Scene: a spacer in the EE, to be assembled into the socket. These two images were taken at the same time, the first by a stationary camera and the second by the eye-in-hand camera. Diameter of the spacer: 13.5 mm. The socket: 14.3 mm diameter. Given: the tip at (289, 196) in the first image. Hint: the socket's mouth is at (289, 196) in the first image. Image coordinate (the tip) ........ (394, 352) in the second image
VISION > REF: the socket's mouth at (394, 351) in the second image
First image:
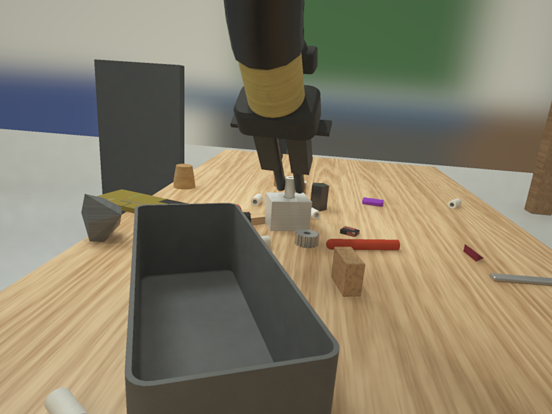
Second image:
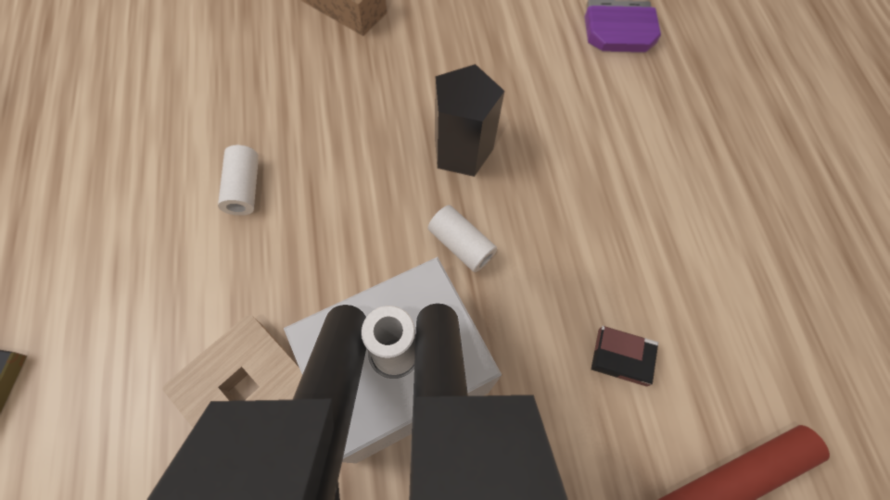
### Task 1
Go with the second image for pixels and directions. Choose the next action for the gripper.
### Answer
It's lined up and straight, so push it straight in.
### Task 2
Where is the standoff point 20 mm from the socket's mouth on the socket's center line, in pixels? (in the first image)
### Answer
(290, 182)
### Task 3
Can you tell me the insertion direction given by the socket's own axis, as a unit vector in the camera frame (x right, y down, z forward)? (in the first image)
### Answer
[-0.07, 0.96, 0.29]
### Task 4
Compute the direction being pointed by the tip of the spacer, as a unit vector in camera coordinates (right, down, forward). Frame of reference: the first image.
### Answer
[-0.07, 0.95, 0.29]
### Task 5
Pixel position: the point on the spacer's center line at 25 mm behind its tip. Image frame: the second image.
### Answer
(388, 331)
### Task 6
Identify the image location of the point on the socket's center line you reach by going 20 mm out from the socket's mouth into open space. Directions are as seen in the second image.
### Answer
(389, 336)
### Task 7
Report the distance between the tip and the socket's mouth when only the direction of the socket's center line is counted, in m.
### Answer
0.000 m
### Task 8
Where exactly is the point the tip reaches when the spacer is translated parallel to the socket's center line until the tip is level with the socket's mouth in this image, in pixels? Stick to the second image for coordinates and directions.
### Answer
(394, 352)
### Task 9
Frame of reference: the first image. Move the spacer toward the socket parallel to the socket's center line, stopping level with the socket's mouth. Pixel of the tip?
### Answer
(289, 196)
